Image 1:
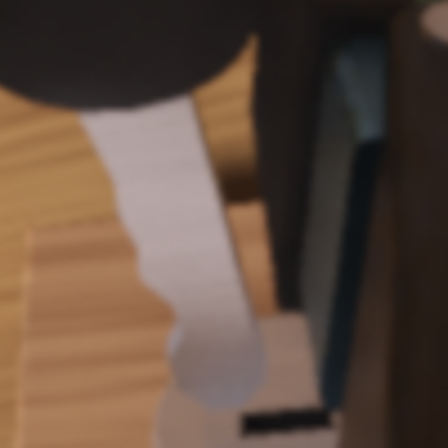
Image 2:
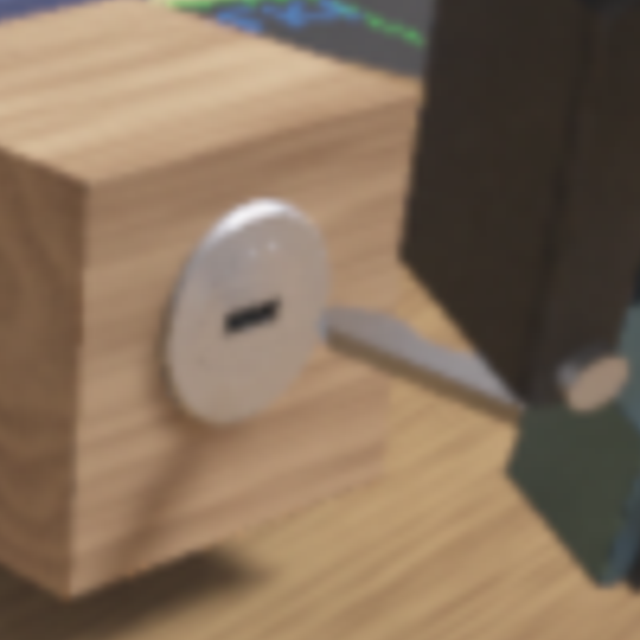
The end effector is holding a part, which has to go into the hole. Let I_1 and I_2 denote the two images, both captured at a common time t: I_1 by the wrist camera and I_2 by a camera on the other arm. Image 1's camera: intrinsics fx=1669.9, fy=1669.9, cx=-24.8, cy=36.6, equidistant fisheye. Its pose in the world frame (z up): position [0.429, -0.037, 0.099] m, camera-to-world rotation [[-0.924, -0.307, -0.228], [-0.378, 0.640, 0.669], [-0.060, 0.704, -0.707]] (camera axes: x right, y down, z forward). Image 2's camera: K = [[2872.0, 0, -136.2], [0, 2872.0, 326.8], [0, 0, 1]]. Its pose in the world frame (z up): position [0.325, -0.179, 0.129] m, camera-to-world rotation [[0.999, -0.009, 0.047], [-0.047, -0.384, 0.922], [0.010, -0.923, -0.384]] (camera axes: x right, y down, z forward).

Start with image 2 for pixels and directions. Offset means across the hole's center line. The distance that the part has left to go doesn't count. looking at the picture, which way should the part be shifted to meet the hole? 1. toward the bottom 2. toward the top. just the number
1
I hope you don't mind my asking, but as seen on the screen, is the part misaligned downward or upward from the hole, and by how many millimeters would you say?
Upward, 2 mm
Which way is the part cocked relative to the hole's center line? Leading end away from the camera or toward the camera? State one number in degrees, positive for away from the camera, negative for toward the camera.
-4
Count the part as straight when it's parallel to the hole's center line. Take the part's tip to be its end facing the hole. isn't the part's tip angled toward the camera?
yes
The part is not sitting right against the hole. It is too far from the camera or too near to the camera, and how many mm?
Too far from the camera, by 3 mm.
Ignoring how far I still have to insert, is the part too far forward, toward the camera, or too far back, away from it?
It's too far back.
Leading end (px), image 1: [225, 396]
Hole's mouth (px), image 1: [287, 421]
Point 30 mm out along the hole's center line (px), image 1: [247, 160]
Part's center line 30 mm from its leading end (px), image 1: [138, 114]
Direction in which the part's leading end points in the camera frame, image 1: [0.28, 0.71, 0.65]
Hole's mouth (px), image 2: [251, 317]
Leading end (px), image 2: [325, 317]
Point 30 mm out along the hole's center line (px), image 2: [516, 431]
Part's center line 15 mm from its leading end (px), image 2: [463, 374]
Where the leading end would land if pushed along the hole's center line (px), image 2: [284, 300]
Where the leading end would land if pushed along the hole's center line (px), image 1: [233, 433]
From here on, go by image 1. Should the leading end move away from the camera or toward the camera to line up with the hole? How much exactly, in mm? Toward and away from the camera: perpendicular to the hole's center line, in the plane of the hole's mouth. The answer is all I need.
0 mm
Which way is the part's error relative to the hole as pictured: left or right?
Left
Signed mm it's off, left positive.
4 mm
